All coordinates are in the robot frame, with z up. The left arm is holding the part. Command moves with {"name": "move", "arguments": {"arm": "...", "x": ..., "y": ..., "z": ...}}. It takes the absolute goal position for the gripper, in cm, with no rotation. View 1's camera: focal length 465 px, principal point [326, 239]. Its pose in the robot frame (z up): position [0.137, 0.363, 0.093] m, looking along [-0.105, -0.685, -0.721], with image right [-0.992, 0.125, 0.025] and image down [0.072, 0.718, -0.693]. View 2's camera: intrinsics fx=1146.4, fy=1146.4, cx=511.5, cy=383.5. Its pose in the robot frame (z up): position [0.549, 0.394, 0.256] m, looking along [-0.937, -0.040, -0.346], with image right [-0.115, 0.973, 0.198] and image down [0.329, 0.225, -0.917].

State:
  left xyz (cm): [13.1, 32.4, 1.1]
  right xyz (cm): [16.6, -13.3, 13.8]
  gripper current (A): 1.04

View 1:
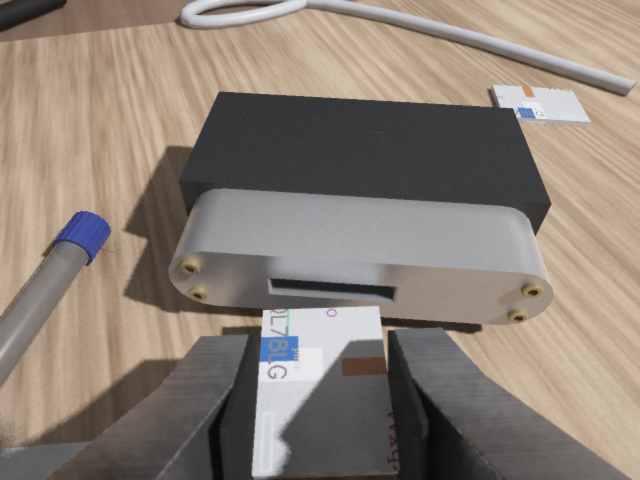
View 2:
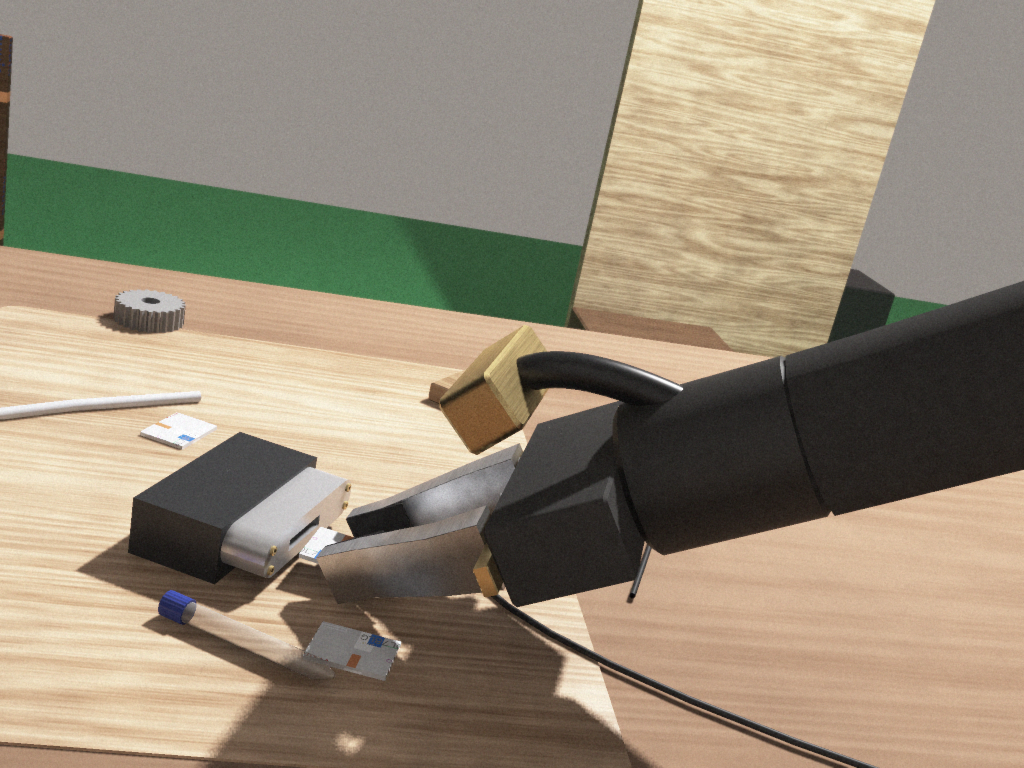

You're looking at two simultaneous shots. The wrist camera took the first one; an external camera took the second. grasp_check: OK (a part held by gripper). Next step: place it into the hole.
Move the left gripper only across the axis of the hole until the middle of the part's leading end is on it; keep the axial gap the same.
{"name": "move", "arguments": {"arm": "left", "x": 12.9, "y": 32.4, "z": 1.3}}
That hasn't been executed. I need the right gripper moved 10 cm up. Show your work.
Now at [16.6, -13.3, 13.8]
Move by [0.0, 0.0, 10.0]
x: 16.6 + 0.0 = 16.6
y: -13.3 + 0.0 = -13.3
z: 13.8 + 10.0 = 23.8
Answer: {"name": "move", "arguments": {"arm": "right", "x": 16.6, "y": -13.3, "z": 23.8}}
